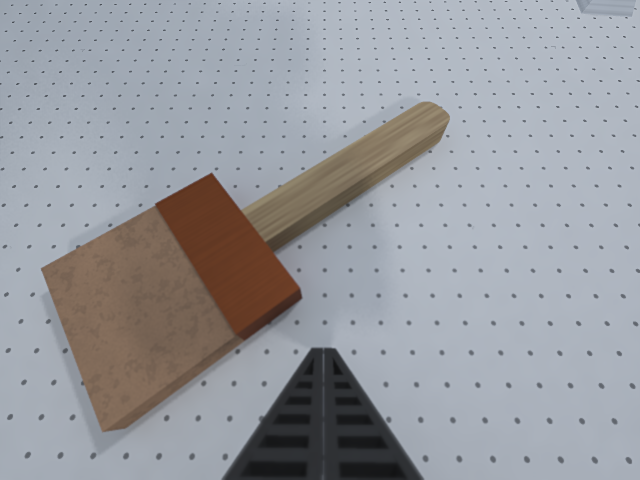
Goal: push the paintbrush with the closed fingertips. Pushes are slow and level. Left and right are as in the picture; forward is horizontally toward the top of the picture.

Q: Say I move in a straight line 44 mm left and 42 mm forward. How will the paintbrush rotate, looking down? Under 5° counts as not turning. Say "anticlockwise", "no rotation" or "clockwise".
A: clockwise
